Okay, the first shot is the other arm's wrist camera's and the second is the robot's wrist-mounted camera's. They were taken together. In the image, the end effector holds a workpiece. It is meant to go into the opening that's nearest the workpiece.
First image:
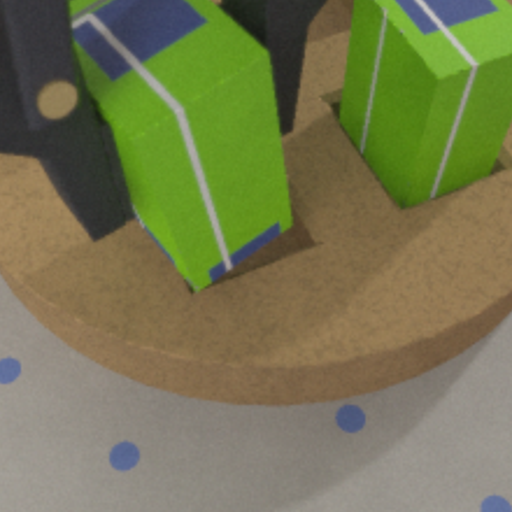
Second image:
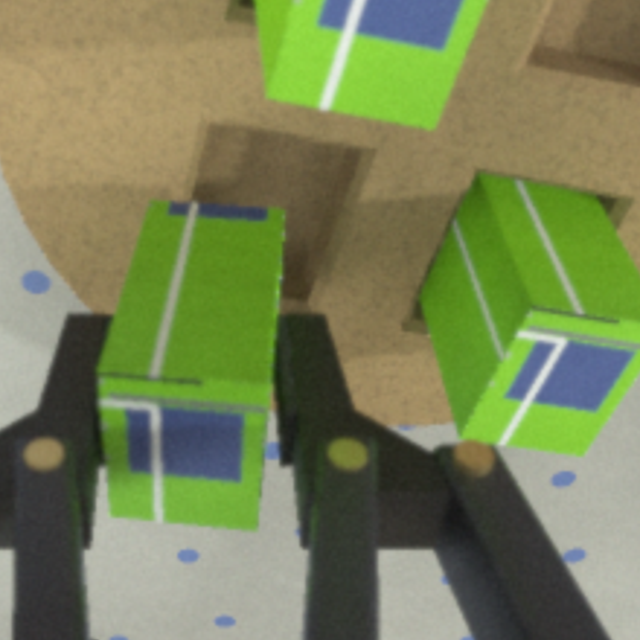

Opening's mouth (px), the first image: (223, 200)
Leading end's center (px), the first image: (201, 208)
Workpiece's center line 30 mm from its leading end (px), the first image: (160, 87)
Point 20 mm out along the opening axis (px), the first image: (218, 125)
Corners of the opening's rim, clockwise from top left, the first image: (137, 164), (248, 126), (316, 238), (195, 284)
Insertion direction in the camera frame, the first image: [0.01, 0.48, 0.88]
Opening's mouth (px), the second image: (262, 224)
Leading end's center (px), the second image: (215, 276)
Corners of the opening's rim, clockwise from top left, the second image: (209, 127), (363, 156), (308, 308), (171, 285)
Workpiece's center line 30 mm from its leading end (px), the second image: (191, 406)
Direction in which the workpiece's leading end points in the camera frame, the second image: [0.13, -0.62, 0.78]
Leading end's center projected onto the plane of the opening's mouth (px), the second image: (215, 247)
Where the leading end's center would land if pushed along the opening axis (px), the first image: (204, 234)
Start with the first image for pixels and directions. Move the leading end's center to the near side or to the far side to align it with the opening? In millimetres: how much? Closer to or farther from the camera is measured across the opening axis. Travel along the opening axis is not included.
Far side, 7.8 mm
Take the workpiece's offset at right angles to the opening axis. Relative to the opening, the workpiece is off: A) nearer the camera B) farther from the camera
A
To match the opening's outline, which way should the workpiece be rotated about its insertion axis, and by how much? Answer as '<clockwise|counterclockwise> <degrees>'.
clockwise 12
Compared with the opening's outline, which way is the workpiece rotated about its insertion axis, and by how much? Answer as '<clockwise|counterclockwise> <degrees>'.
counterclockwise 12
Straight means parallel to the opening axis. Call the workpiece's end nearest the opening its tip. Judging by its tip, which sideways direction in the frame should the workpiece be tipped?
Left
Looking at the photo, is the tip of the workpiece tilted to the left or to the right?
To the right.
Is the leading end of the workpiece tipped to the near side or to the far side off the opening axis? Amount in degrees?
Far side, 3 degrees
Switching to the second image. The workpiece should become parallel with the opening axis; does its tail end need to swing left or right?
Right
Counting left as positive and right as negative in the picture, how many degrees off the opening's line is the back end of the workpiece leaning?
7°
